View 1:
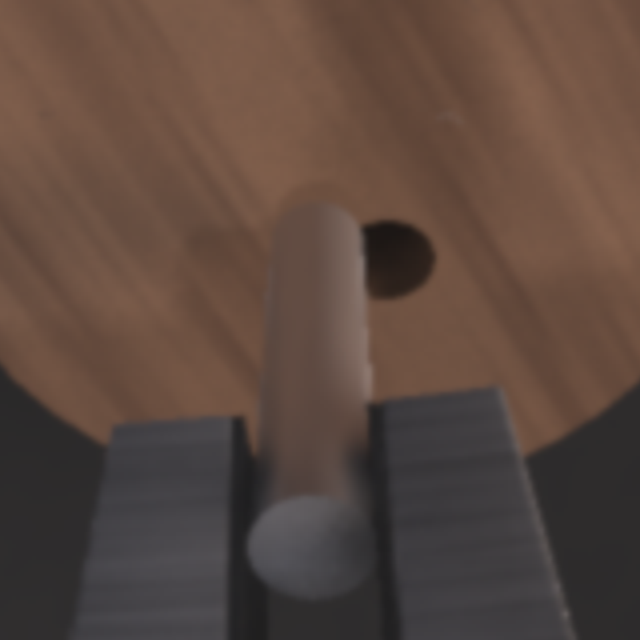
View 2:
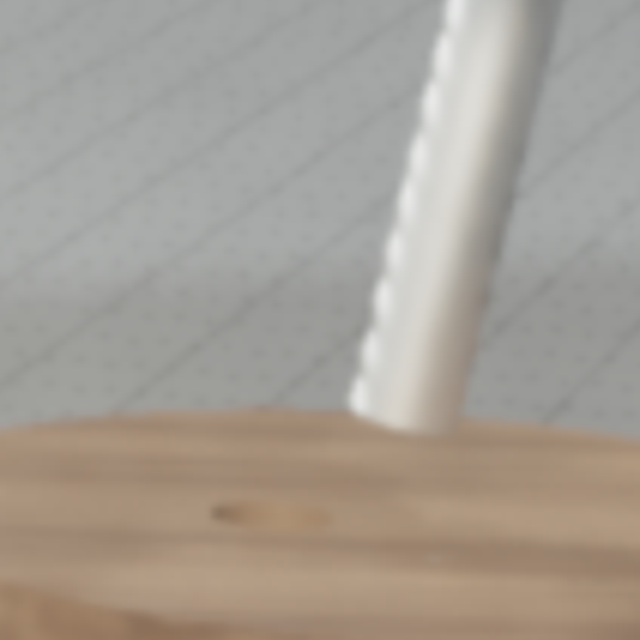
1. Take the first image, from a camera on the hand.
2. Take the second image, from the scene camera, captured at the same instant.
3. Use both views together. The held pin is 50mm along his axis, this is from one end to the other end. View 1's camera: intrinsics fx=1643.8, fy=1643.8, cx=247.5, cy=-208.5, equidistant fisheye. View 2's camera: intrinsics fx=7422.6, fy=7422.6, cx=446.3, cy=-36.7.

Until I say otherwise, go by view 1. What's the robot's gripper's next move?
Swing the held pin's rear end 10.5° further from the camera, pivoting on its leading end. Shift the held pin 6.6 mm to the right and 8.2 mm further from the camera. Then guide it straight in.
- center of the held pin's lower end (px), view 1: [316, 243]
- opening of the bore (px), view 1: [386, 261]
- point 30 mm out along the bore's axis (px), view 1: [404, 460]
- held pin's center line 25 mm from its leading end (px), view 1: [315, 370]
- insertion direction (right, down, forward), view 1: [0.02, -0.33, 0.95]
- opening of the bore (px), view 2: [273, 515]
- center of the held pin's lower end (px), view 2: [404, 415]
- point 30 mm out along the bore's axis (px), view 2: [295, 140]
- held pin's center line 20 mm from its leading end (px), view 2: [464, 175]
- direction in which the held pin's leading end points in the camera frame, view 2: [-0.23, 0.95, 0.19]
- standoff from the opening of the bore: 7.9 mm
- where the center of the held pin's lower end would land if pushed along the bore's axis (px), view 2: [398, 513]
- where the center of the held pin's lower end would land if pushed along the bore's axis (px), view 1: [315, 197]
